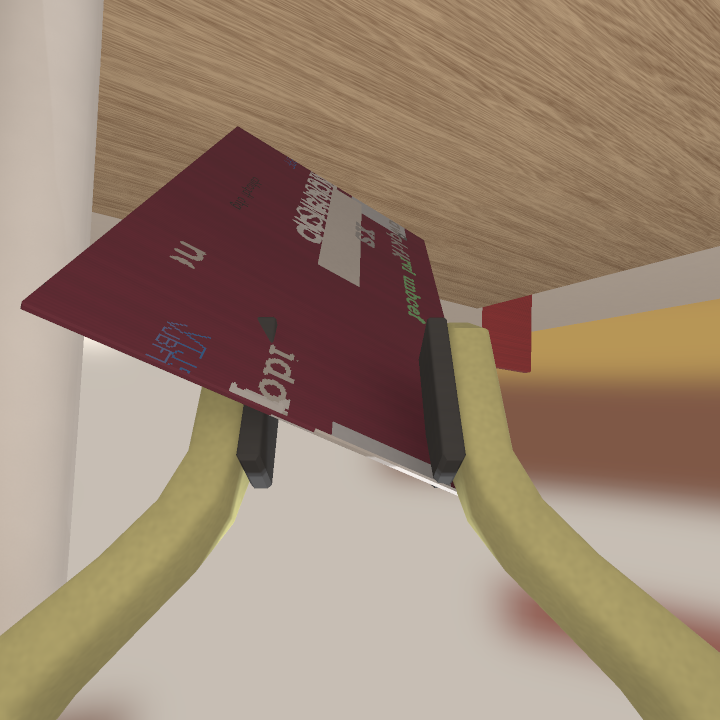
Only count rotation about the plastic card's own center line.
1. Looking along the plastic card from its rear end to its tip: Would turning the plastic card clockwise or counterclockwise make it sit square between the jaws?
counterclockwise
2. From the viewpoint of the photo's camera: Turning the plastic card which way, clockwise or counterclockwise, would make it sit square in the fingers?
counterclockwise
